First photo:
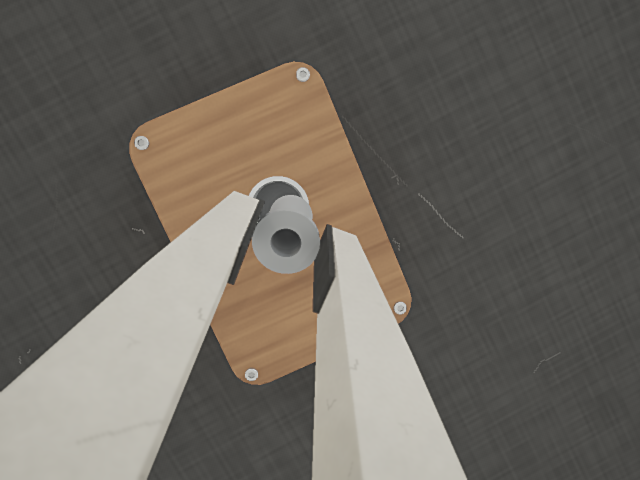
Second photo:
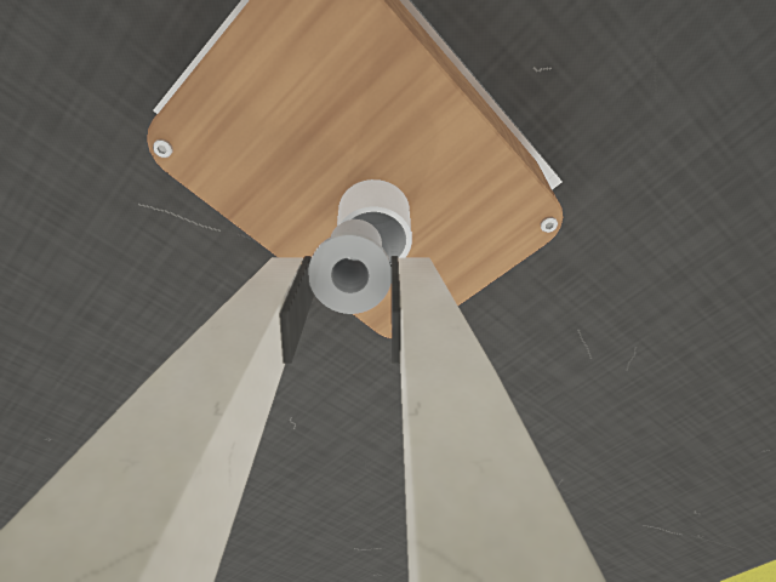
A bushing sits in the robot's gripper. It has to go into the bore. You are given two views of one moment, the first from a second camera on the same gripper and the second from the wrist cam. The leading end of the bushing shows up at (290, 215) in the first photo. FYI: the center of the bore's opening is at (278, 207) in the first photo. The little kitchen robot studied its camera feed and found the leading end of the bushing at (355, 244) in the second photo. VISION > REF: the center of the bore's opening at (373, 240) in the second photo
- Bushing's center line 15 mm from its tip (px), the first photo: (287, 234)
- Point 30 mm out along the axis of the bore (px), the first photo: (277, 212)
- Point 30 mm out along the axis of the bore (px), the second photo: (372, 321)
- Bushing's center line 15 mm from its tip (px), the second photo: (351, 265)
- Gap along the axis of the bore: 3.1 mm
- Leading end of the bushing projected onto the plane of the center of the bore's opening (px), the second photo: (356, 237)
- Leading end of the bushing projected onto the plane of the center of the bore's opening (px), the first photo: (290, 215)
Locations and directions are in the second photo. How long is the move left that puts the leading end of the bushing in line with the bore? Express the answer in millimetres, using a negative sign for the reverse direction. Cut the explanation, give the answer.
-4.3
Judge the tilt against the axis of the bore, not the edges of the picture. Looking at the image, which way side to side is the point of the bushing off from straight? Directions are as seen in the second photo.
Right
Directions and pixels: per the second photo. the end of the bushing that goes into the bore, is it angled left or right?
right
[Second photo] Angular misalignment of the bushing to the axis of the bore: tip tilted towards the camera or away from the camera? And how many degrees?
16° away
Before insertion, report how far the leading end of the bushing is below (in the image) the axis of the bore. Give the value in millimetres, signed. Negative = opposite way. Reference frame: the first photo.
+2.2
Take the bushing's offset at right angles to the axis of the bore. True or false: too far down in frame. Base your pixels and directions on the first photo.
True
